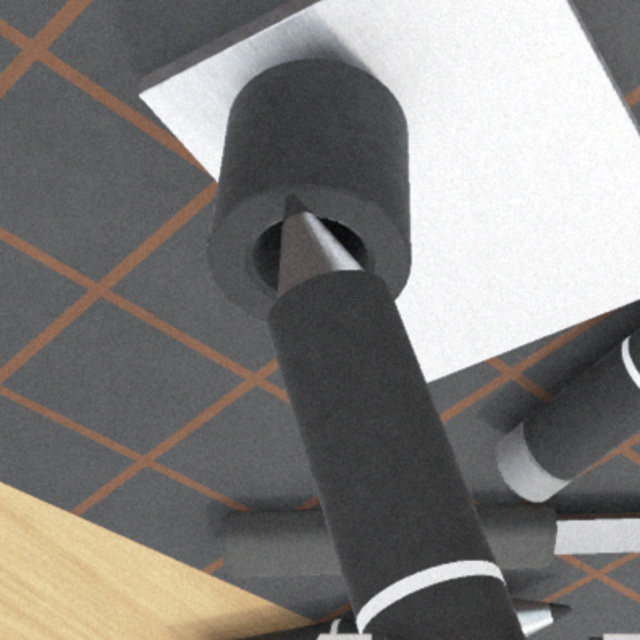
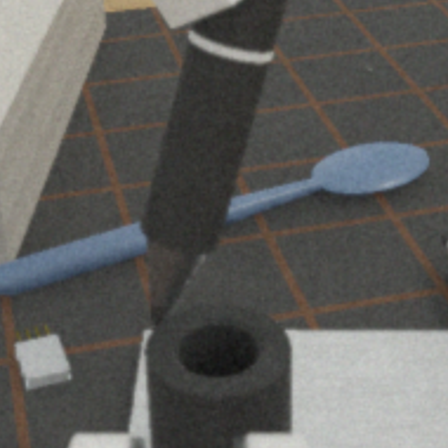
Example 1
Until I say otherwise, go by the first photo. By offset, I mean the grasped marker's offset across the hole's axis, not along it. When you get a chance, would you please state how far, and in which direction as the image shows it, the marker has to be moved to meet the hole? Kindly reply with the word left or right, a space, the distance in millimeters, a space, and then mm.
right 3.6 mm
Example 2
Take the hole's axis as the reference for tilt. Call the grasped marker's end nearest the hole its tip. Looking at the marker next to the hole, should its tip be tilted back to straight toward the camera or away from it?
Its tip should be tilted back away from the camera.
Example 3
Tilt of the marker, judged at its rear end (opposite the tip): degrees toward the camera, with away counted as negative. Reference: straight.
-6.7°
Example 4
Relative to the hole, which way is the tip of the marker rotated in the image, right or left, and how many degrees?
Left, 17.7 degrees
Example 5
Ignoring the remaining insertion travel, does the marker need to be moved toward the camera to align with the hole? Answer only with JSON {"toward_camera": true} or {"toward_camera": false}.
{"toward_camera": false}
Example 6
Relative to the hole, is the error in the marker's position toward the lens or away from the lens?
Toward the lens
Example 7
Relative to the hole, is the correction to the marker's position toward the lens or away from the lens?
Away from the lens
